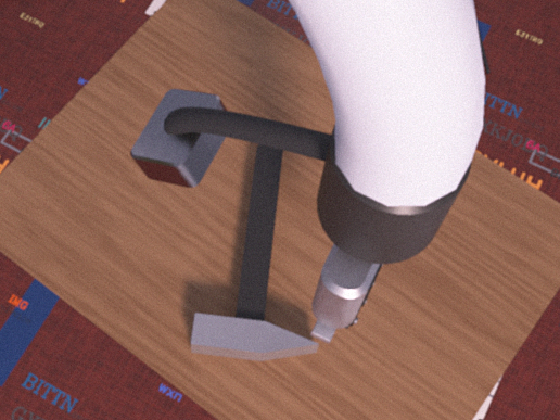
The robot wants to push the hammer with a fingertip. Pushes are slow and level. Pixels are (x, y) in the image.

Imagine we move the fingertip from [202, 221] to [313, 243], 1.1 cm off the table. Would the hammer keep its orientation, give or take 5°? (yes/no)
no
